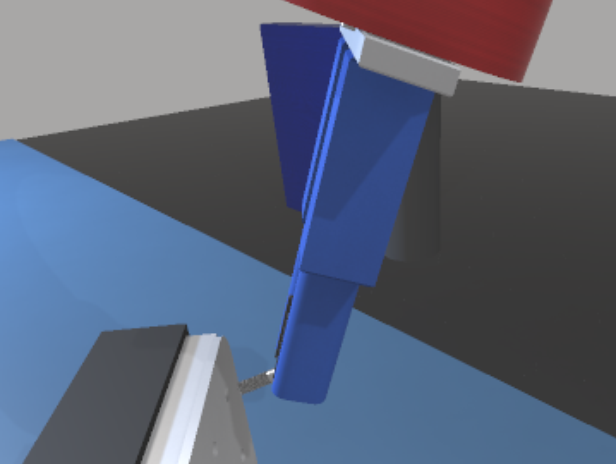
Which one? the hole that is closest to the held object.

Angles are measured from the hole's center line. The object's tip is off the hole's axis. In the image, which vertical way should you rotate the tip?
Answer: Up
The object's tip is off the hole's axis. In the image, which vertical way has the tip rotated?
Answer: Down
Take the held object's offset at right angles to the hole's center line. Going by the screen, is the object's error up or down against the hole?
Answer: The error is up on the screen.
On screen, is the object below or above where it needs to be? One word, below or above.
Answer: above
